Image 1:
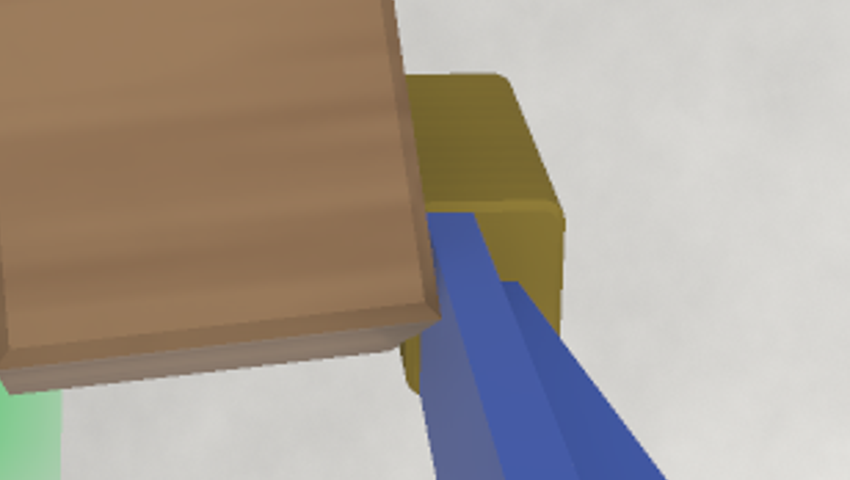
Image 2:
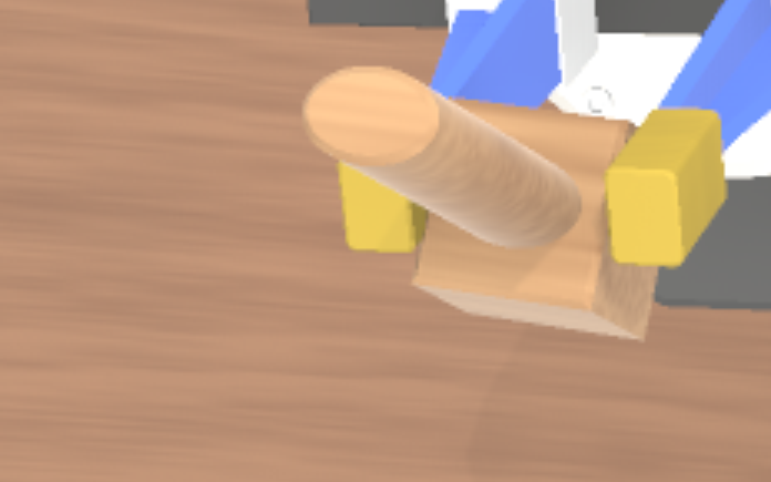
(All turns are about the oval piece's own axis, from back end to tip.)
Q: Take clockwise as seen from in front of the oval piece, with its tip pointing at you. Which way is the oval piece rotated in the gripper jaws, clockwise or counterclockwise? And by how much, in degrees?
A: 6° clockwise
